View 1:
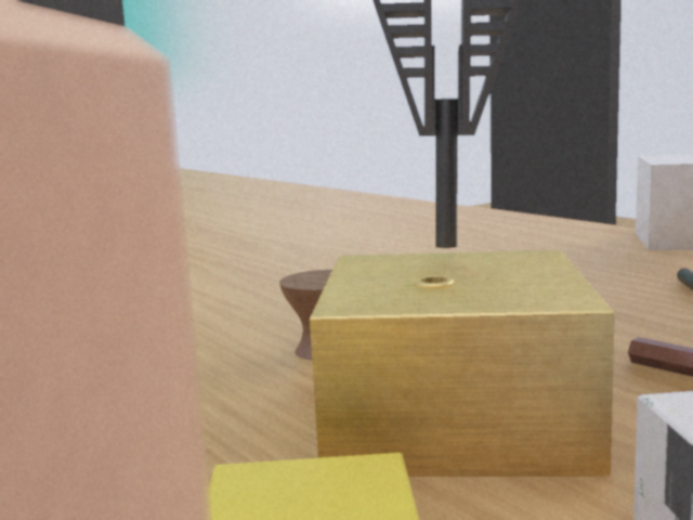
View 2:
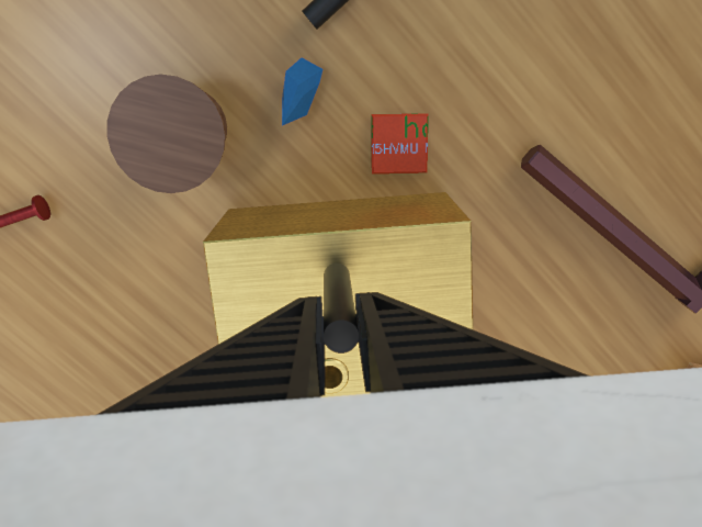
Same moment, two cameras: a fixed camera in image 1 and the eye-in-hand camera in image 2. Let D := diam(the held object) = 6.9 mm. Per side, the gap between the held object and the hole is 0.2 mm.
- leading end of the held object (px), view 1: (446, 246)
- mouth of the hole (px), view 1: (433, 279)
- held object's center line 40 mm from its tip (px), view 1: (446, 115)
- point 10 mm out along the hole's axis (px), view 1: (433, 244)
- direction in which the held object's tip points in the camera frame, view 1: [0.02, 0.99, 0.16]
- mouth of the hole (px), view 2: (329, 377)
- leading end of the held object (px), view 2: (336, 275)
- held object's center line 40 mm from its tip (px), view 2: (340, 327)
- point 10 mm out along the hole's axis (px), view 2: (329, 394)
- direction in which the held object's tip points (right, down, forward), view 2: [-0.04, -0.24, 0.97]
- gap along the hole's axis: 3 mm
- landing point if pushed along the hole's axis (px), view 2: (336, 272)
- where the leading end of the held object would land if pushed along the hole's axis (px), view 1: (446, 256)

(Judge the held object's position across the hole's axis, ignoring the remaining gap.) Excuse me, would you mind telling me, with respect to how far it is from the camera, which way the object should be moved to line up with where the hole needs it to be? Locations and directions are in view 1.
Nearer the camera

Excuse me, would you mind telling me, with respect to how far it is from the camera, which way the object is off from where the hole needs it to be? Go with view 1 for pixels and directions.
Too far from the camera

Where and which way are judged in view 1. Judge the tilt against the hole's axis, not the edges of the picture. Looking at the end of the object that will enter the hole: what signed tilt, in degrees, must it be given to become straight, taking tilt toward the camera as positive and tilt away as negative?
-3°

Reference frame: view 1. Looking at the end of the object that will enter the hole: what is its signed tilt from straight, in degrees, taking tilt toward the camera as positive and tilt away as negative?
3°

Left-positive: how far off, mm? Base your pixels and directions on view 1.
-4 mm

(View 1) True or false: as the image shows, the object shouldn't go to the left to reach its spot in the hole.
False

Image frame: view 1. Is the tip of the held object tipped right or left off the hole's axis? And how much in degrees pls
left, 1 degree

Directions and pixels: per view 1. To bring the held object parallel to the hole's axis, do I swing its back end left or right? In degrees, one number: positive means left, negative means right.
1

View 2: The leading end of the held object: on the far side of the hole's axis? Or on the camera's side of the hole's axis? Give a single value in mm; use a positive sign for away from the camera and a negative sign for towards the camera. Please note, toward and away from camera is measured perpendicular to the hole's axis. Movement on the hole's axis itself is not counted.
-31

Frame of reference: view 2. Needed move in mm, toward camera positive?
-31 mm

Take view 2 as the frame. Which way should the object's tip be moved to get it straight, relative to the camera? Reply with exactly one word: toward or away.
toward

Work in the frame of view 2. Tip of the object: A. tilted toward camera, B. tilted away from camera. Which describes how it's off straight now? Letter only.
B

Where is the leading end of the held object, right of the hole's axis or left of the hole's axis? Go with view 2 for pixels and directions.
right

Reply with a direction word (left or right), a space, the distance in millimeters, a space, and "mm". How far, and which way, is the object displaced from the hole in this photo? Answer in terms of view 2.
right 1 mm
